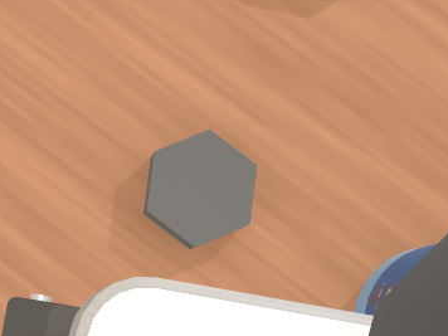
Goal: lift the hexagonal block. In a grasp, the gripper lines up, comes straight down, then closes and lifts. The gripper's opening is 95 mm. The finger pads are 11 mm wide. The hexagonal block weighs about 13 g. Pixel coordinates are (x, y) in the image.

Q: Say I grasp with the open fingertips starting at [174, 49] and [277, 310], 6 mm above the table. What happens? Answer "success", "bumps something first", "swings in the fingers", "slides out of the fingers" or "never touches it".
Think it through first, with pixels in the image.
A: Way in: clear.
The fingers overlap it by 8 mm from their tips.
Width at the pads: 34 mm
Once gripped, the pads press on it head-on.
Weight: about 13 g
Center of mass: [199, 190], 10 mm horizontally from the middle of where it's gripped
The pads can hold that.
Answer: success
